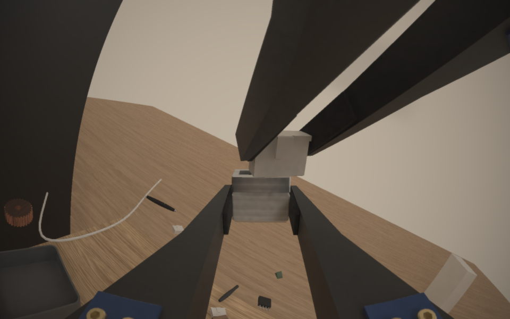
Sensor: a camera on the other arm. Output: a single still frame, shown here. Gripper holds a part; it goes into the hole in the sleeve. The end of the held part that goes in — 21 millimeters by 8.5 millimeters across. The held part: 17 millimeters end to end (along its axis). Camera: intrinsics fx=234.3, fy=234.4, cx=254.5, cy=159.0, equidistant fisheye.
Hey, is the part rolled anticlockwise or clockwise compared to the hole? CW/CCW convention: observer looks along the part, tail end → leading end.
anticlockwise
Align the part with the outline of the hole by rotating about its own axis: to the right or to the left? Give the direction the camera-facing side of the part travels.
left
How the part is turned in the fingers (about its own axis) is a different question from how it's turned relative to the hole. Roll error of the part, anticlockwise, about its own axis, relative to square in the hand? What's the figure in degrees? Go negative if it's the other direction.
-9.6
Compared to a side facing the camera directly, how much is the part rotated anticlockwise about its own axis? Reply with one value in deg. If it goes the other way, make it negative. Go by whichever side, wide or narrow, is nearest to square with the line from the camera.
22.1
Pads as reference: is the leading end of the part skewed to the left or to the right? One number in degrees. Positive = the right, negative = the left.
0.0
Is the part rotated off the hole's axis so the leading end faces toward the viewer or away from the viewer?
away
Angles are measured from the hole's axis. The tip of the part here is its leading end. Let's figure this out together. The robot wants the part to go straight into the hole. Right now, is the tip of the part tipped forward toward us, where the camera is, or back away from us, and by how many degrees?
Back away from us, 8.0 degrees.
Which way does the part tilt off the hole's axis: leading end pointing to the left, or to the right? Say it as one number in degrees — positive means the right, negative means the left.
-4.2
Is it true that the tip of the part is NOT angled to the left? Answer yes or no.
no
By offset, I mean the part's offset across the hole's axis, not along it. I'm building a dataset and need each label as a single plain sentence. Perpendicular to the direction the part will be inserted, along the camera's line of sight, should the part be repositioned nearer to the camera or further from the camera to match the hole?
It should be repositioned further from the camera.
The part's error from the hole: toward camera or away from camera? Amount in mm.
Toward camera, 19 mm.
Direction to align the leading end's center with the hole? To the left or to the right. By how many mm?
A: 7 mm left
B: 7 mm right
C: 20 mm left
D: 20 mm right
A
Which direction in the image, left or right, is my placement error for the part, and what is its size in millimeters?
Right, 7 mm
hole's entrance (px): (261, 172)
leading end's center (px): (276, 173)
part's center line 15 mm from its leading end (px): (280, 136)
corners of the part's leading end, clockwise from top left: (248, 169), (295, 168), (304, 176), (253, 178)
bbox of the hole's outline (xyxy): [238, 170, 284, 175]
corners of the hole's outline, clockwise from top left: (239, 170), (282, 170), (284, 175), (238, 174)
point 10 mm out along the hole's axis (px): (261, 152)
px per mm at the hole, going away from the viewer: 0.5
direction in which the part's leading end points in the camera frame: [-0.07, 0.94, 0.32]
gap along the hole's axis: 5 mm
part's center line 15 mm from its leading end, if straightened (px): (277, 135)
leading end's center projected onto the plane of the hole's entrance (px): (275, 184)
